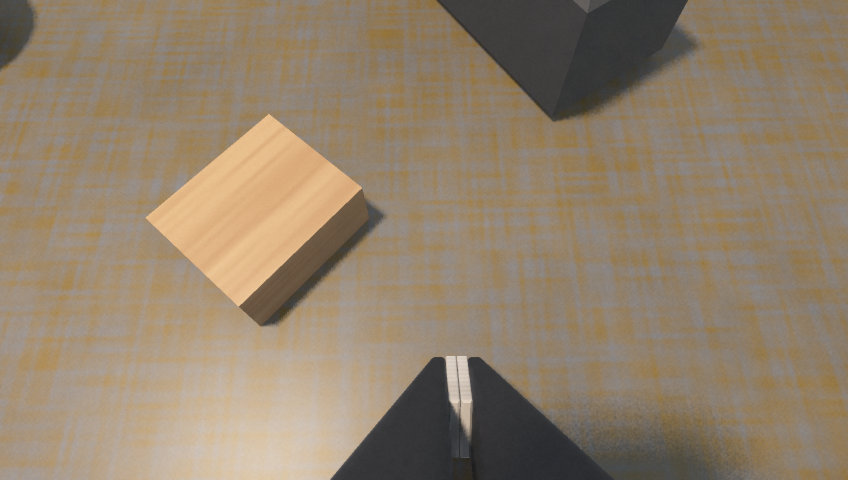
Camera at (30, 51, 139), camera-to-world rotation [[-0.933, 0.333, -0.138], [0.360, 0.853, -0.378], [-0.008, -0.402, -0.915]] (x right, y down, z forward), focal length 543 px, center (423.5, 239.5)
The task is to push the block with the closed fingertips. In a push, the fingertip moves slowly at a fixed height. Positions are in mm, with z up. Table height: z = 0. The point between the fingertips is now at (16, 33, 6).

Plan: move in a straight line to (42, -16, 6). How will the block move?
It slides along with almost no turn.
